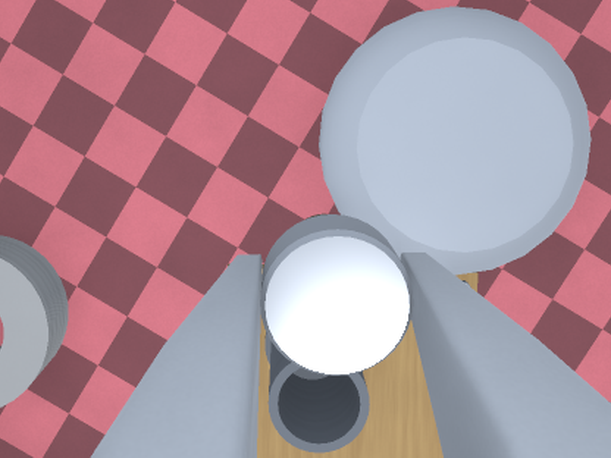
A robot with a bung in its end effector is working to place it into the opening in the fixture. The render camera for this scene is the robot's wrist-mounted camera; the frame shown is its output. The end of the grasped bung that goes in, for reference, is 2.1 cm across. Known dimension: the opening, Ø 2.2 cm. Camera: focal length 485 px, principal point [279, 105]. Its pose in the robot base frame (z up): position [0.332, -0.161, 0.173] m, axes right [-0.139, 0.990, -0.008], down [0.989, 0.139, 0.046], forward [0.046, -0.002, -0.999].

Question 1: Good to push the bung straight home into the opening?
Not yet. Tilt the bung's rear end 3 deg closer to the camera, pivoting on its leading end. Move the bung 7.5 mm left and 43.7 mm farther from the camera. Then guide it straight in.
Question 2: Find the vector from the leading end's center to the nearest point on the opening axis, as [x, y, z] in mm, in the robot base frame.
[44.0, 5.6, 0.0]
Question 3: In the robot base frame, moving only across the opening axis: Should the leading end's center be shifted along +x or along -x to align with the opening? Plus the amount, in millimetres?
44.0 mm +x
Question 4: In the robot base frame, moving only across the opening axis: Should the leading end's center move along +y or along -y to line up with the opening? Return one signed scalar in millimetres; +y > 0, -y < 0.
+5.6
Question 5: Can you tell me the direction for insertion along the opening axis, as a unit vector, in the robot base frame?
[0.00, 0.00, -1.00]
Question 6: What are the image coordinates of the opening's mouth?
[319, 403]
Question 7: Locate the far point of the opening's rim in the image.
[325, 443]
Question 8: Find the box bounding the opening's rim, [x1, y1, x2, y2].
[278, 364, 359, 443]
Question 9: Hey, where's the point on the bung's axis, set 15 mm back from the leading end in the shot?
[329, 273]
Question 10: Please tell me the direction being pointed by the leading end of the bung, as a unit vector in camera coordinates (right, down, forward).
[0.00, -0.10, 1.00]
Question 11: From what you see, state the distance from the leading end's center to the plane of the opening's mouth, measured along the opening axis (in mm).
5.8
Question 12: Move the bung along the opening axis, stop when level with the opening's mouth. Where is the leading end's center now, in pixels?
[321, 239]
